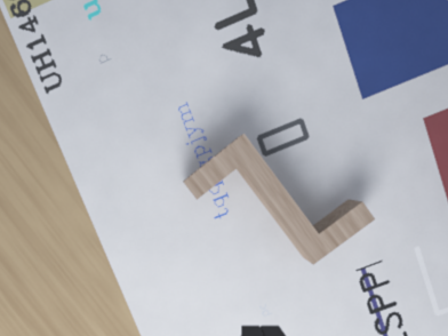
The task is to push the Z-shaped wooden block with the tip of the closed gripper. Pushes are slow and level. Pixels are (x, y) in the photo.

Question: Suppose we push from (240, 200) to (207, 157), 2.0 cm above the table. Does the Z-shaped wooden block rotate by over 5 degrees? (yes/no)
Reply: yes
